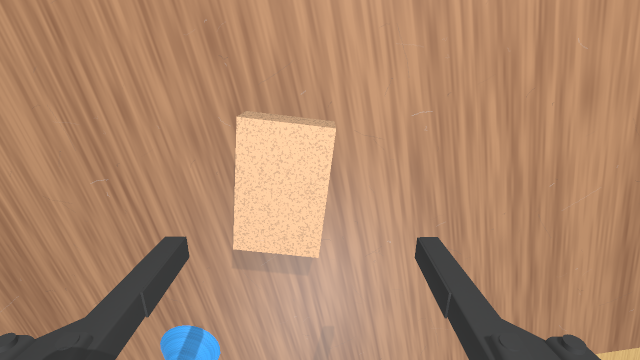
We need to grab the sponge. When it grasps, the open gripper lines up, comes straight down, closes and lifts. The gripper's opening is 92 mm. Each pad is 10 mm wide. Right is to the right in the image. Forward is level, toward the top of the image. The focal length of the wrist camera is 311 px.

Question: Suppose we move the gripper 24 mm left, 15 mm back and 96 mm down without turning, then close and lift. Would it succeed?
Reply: Yes.

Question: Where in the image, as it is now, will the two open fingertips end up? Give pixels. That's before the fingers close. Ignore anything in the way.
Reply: (212, 191) and (341, 191)

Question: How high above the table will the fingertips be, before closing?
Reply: 14 mm

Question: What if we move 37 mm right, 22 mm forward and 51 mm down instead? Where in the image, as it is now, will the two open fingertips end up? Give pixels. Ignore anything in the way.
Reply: (288, 159) and (461, 160)

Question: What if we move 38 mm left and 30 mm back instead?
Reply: (110, 306) and (320, 306)
